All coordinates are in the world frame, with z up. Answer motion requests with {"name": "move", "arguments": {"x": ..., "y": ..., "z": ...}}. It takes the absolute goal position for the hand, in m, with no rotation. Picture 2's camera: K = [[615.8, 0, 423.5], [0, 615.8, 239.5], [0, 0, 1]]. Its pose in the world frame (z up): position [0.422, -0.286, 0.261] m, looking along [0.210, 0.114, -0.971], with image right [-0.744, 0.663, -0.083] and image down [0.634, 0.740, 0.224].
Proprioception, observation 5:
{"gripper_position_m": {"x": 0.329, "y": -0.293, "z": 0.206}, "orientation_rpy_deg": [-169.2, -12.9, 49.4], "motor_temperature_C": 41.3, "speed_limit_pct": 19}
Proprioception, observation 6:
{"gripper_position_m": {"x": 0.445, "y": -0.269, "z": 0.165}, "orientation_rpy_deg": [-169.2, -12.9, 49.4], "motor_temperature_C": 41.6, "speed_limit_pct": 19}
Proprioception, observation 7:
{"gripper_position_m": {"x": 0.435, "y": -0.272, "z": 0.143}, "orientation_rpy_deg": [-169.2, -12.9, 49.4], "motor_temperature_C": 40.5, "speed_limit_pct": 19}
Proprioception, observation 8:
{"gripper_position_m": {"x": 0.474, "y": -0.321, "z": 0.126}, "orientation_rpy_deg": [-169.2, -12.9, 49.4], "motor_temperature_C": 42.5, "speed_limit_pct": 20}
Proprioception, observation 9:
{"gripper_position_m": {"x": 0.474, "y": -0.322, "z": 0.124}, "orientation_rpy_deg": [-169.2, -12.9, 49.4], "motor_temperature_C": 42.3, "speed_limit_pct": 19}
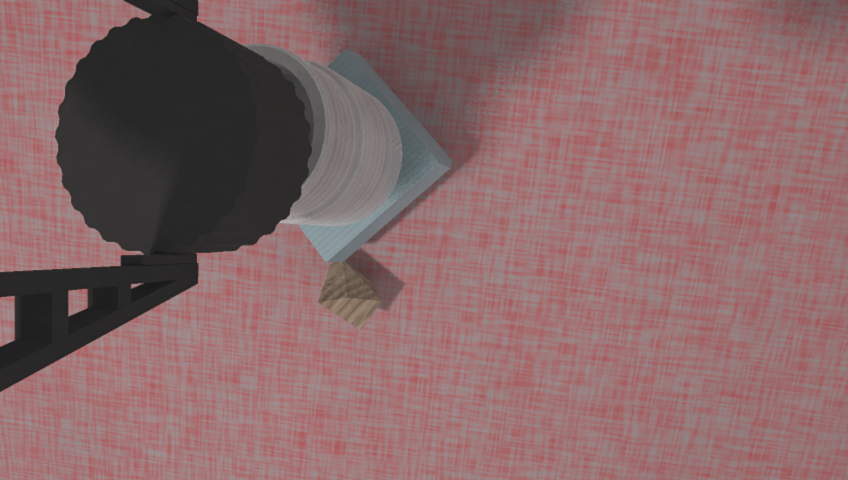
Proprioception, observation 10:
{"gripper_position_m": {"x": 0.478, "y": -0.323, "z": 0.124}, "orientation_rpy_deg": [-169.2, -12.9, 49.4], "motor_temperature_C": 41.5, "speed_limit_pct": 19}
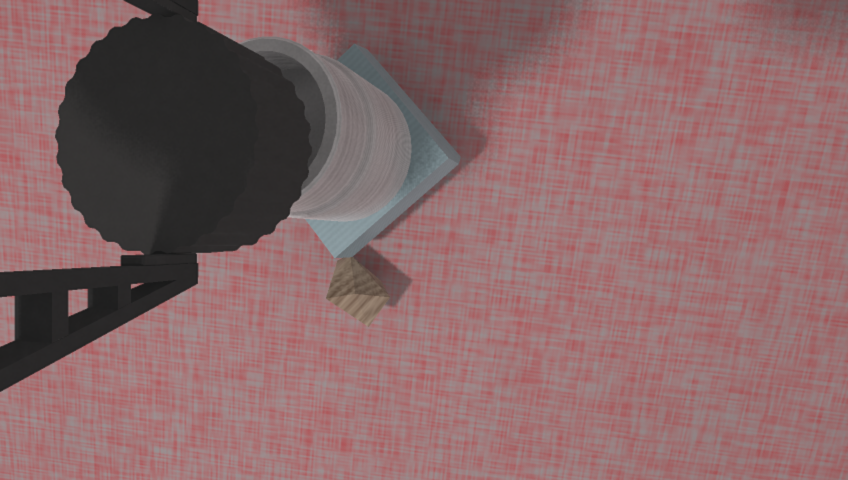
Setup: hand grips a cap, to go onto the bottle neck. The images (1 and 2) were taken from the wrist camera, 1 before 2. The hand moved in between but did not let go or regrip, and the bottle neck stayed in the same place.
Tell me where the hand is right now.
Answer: {"x": 0.478, "y": -0.323, "z": 0.124}

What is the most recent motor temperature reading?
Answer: 41.5 C
